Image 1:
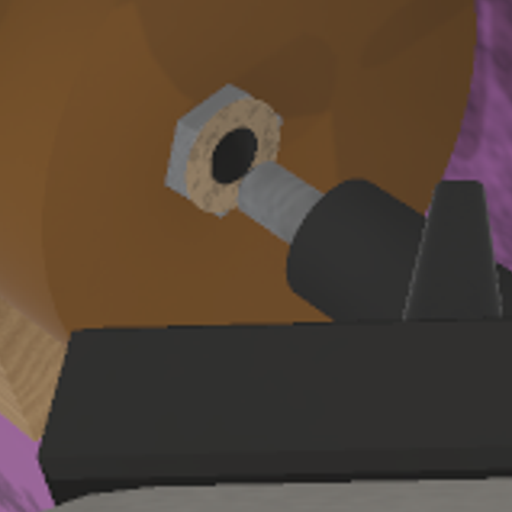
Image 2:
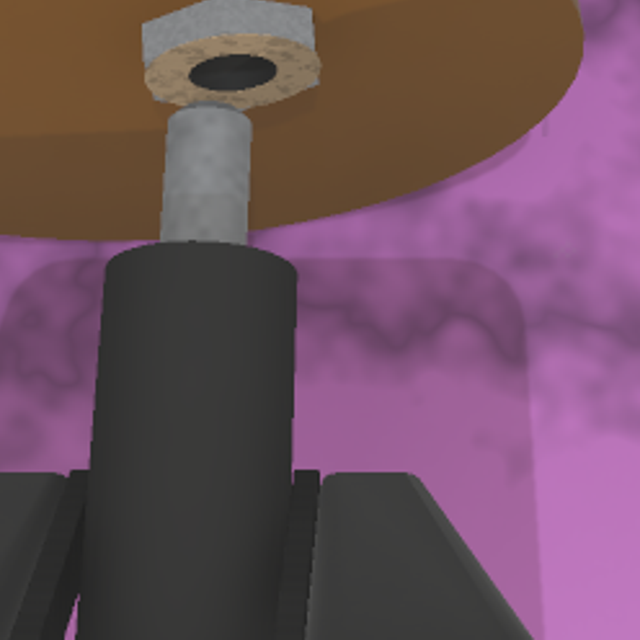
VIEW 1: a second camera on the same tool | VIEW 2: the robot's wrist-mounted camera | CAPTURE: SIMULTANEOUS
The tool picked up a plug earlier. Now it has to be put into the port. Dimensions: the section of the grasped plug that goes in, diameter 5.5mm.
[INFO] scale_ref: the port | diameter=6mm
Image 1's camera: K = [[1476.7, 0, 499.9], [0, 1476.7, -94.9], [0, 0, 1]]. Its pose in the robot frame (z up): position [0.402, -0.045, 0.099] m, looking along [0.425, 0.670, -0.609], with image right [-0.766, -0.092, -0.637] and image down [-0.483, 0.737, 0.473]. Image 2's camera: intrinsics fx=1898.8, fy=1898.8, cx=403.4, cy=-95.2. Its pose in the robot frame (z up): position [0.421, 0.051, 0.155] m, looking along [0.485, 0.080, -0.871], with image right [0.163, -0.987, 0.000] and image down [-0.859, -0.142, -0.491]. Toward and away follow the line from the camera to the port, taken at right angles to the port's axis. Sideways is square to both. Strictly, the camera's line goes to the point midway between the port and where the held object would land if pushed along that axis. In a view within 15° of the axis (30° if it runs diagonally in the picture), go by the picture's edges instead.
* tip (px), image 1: [253, 183]
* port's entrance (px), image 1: [233, 155]
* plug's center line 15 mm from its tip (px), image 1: [364, 258]
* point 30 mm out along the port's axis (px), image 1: [464, 284]
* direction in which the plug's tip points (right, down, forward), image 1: [-0.77, -0.36, 0.53]
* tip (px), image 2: [210, 112]
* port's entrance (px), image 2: [233, 72]
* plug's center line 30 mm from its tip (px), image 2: [184, 588]
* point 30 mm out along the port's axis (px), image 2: [265, 532]
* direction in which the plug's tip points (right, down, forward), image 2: [0.00, -0.87, 0.49]
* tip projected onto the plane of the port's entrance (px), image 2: [208, 71]
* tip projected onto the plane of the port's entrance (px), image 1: [233, 171]
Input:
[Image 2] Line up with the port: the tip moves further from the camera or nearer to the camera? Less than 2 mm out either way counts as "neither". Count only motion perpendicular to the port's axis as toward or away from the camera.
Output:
neither
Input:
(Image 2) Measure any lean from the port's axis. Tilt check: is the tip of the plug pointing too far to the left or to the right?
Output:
right
